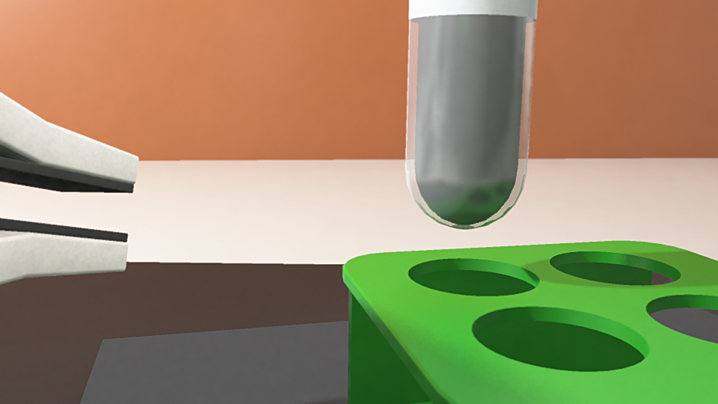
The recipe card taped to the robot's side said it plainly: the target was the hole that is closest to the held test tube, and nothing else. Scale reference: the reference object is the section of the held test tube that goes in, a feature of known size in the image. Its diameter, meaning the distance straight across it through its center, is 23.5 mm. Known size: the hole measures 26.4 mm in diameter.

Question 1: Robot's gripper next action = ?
Shift the held test tube 2.4 mm right and 1.3 mm away from the camera. Then slide it straight in.
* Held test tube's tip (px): [462, 227]
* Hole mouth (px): [472, 275]
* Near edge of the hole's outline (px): [472, 295]
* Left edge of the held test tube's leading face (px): [451, 226]
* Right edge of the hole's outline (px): [539, 279]
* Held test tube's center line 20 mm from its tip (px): [467, 126]
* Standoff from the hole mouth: 10.2 mm
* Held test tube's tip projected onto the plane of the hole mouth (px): [460, 276]
